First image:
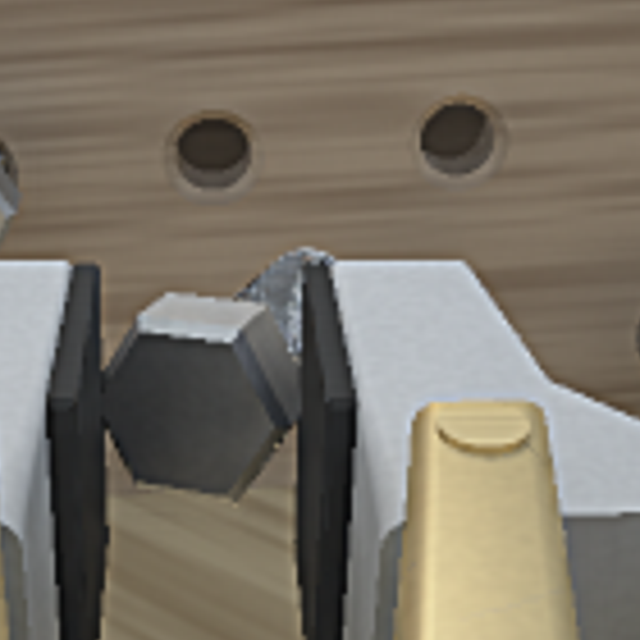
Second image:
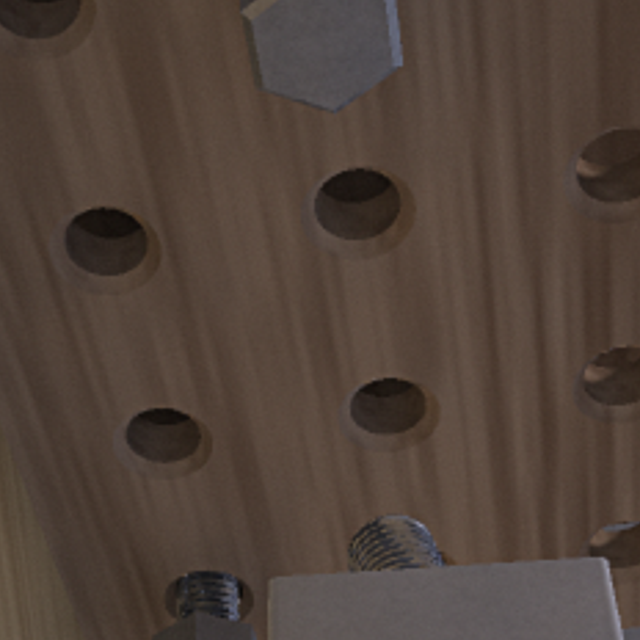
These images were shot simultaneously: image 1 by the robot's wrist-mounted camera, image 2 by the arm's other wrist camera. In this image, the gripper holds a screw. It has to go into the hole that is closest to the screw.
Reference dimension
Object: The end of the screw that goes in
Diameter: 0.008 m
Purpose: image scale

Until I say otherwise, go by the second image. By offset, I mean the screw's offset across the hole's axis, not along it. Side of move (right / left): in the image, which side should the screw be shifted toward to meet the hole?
Left
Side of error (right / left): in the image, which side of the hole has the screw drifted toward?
Right
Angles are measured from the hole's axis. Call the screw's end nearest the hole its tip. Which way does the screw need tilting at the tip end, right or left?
Right
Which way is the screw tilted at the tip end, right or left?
Left
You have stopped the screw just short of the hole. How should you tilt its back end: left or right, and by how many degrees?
Left, 8.2°
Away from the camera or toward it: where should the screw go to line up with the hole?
Toward it
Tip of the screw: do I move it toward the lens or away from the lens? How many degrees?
Toward the lens, 19.3°
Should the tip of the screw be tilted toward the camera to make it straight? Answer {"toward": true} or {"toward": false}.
{"toward": true}
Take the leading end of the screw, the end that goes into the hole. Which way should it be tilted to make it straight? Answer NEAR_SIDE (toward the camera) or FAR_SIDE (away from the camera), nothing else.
NEAR_SIDE
